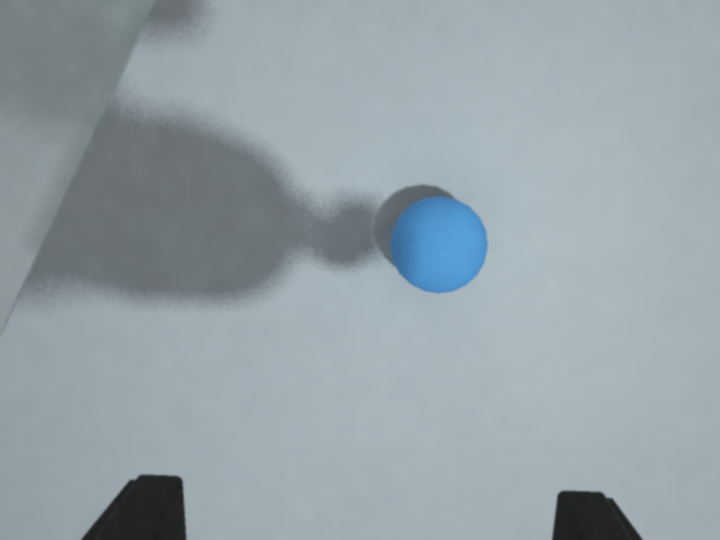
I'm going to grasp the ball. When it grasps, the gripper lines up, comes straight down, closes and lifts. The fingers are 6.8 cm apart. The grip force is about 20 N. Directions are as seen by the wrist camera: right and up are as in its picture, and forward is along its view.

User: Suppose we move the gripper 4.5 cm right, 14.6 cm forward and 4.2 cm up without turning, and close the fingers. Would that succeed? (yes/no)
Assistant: no
